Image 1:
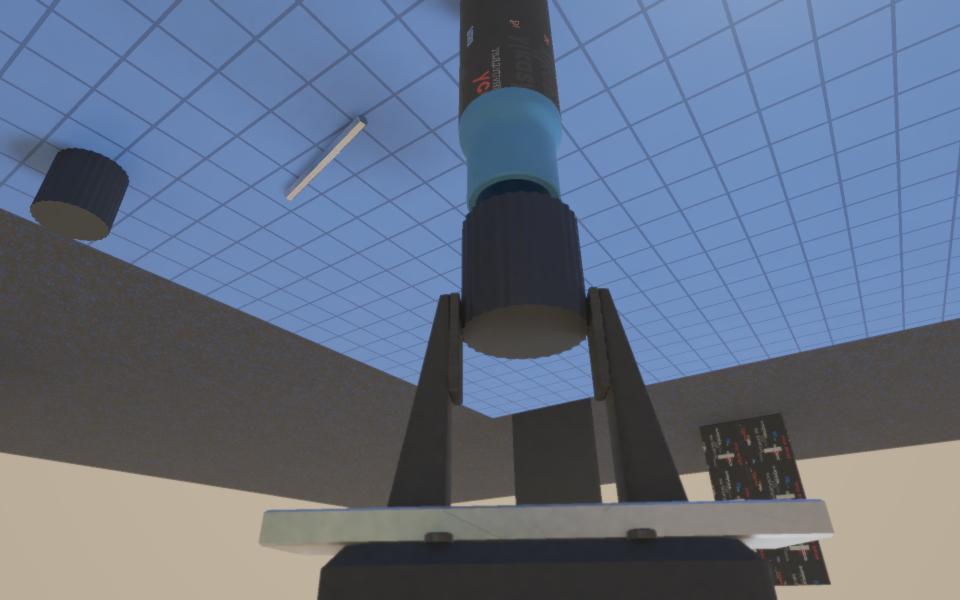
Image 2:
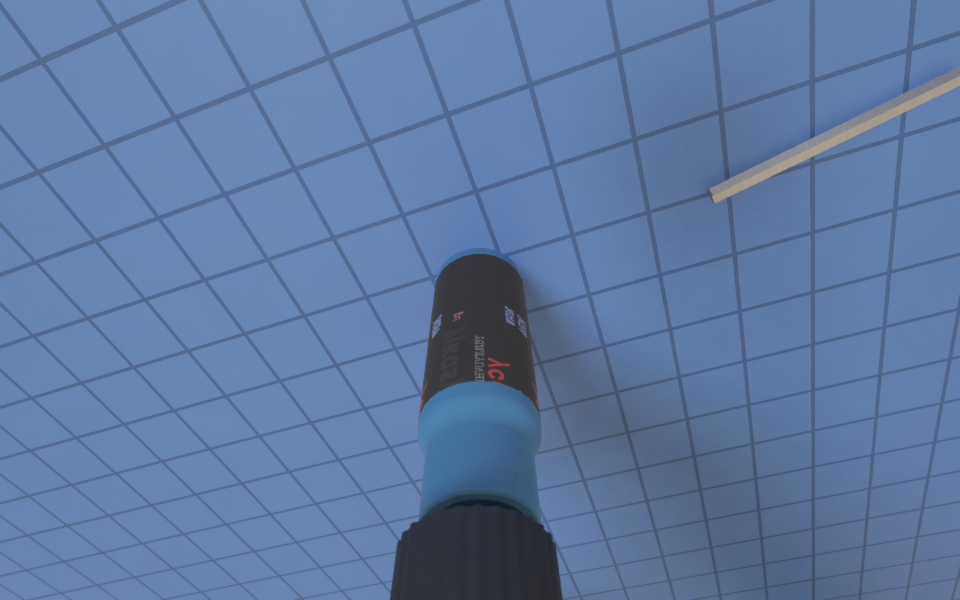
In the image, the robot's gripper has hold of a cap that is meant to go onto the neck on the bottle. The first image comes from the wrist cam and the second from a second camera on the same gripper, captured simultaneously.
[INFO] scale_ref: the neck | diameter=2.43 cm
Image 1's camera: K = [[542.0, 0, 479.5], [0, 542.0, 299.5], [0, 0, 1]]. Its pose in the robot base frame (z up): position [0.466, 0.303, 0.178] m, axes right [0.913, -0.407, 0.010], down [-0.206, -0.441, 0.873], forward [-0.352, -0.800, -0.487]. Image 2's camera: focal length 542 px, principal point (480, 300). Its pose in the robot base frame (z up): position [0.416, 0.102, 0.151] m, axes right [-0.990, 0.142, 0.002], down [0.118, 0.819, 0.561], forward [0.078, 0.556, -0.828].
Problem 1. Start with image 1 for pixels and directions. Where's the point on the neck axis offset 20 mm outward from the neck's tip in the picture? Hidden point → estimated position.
(517, 270)

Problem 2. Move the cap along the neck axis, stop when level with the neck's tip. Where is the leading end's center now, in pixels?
(518, 210)

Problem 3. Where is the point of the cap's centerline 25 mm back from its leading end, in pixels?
(523, 315)

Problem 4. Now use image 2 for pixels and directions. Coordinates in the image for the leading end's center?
(476, 553)

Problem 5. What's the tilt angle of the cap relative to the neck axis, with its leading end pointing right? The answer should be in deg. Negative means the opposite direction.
0

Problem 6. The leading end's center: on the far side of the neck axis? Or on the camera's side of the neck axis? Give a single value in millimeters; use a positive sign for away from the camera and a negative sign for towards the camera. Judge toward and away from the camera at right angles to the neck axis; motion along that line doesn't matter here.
-2.3

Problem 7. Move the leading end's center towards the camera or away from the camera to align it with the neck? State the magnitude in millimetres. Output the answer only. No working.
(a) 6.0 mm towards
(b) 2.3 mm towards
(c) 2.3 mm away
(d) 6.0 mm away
c

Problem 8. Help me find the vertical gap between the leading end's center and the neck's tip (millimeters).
6.1 mm

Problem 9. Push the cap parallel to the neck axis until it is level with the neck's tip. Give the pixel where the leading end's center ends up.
(476, 523)

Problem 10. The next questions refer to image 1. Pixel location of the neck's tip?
(513, 205)

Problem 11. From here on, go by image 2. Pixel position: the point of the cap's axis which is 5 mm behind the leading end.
(476, 580)

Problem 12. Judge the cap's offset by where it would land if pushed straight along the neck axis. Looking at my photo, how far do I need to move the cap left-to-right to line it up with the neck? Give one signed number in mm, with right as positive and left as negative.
+0.7 mm

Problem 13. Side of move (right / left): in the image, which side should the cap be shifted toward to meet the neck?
Right

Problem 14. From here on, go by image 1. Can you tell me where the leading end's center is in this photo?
(519, 228)

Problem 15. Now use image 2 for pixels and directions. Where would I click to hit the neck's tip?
(479, 530)
